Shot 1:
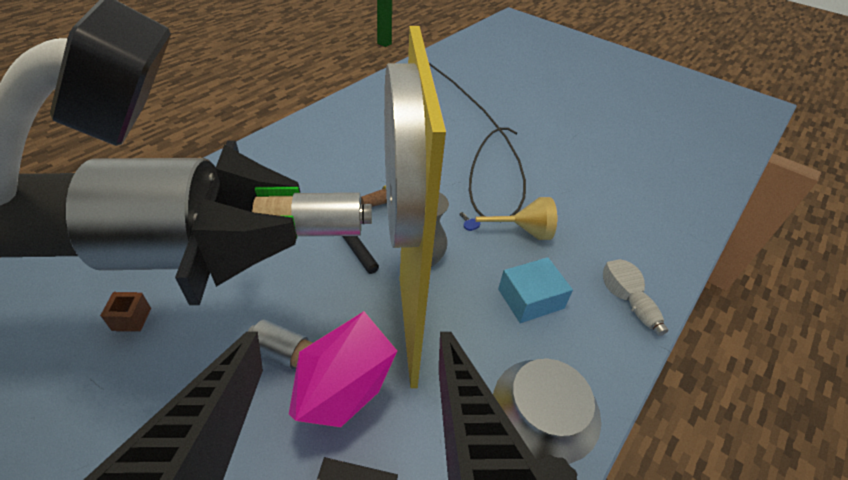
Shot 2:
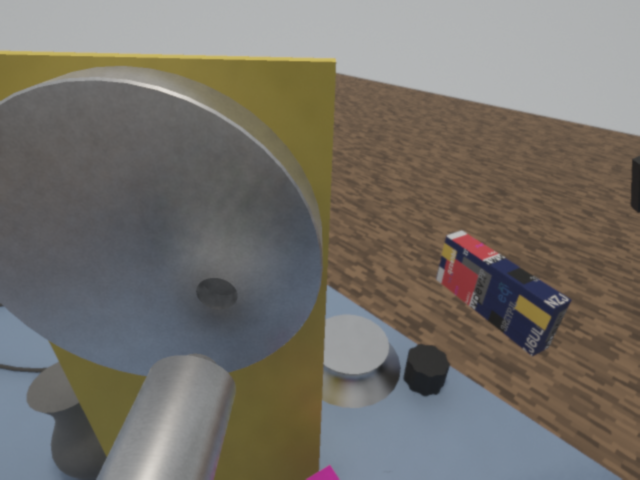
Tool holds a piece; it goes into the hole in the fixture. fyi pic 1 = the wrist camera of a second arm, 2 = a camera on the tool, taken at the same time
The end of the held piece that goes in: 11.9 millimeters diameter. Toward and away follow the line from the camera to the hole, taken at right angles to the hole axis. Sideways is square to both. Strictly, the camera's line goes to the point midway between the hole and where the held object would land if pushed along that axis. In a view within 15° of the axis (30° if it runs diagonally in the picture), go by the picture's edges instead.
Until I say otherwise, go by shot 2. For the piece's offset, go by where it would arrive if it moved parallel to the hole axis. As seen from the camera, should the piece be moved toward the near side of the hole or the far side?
near
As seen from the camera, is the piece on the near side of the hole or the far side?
far
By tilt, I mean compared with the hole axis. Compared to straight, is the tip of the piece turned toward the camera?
Yes
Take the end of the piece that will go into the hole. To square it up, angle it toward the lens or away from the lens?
Away from the lens
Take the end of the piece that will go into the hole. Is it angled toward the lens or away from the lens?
Toward the lens
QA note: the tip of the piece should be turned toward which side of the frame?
Left
